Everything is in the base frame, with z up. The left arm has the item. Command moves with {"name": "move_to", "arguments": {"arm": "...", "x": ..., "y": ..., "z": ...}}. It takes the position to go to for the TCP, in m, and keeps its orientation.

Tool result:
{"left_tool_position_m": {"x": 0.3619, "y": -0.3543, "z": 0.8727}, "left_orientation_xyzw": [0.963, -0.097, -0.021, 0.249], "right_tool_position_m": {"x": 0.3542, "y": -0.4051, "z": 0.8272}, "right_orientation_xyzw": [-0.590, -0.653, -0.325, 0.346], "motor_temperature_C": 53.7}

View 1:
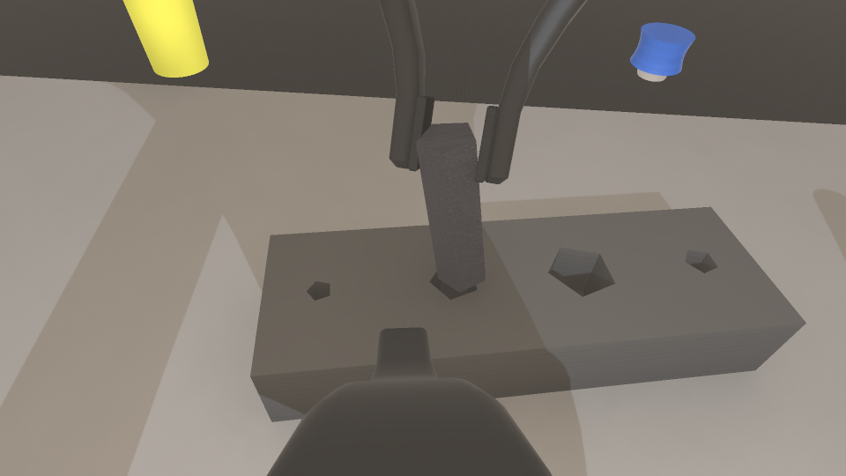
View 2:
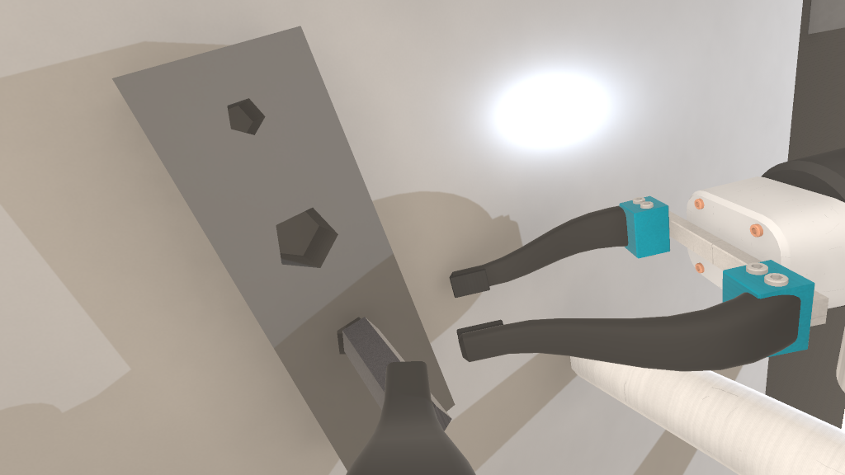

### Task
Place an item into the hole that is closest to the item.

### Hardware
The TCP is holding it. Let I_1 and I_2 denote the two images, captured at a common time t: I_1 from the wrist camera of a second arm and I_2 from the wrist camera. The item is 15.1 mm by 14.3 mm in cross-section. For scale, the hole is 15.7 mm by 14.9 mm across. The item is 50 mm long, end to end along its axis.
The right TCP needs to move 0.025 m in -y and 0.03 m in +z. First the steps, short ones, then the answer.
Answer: Now at {"x": 0.3542, "y": -0.4051, "z": 0.8272}
Move by {"x": 0.0000, "y": -0.0250, "z": 0.0300}
x: 0.3542 + 0.0000 = 0.3542
y: -0.4051 - 0.0250 = -0.4301
z: 0.8272 + 0.0300 = 0.8572
So: {"name": "move_to", "arguments": {"arm": "right", "x": 0.3542, "y": -0.4301, "z": 0.8572}}

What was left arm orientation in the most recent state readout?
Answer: [0.963, -0.097, -0.021, 0.249]

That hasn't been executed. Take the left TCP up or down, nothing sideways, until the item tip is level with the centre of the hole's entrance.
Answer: {"name": "move_to", "arguments": {"arm": "left", "x": 0.3619, "y": -0.3543, "z": 0.8684}}
